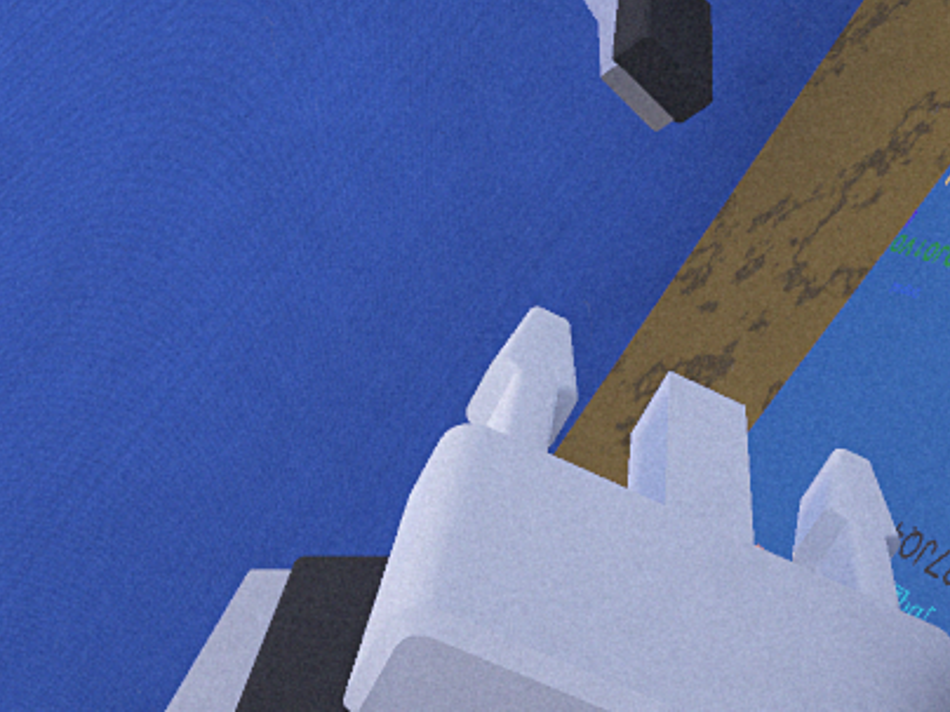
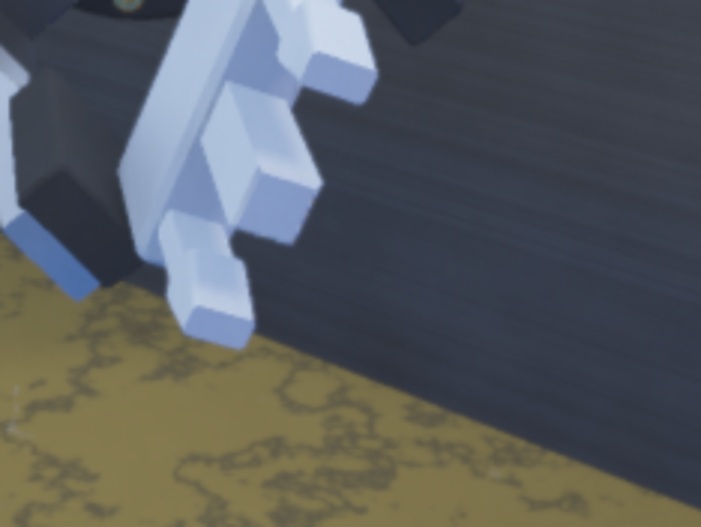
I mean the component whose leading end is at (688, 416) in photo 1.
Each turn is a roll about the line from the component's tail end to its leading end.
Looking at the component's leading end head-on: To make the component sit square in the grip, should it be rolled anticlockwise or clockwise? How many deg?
clockwise, 28°
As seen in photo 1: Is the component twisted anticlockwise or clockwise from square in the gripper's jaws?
clockwise
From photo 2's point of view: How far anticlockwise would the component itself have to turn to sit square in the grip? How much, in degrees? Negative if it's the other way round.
-28
